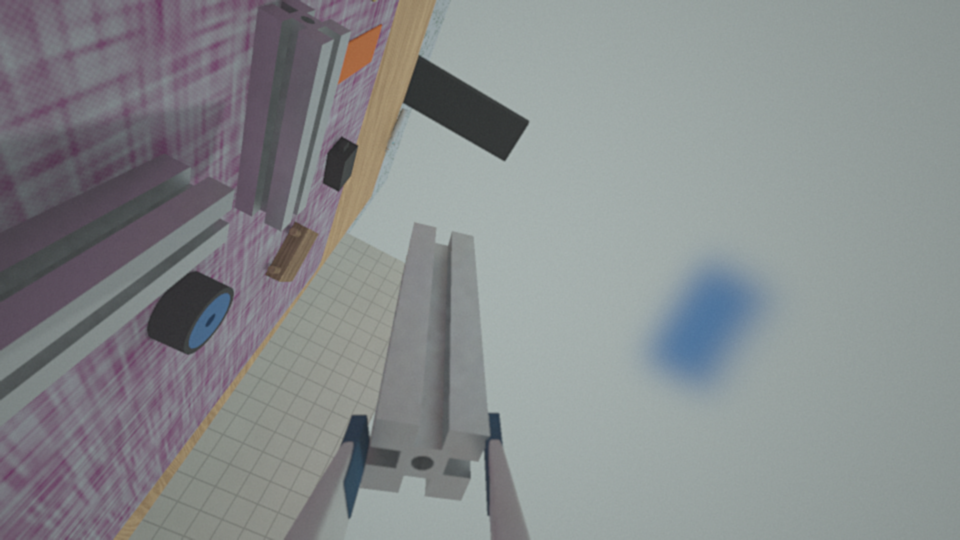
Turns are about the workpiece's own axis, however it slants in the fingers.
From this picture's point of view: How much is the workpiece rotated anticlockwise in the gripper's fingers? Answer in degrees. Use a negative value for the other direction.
-16
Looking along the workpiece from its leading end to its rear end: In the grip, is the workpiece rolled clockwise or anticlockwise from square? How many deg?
Anticlockwise, 16 degrees
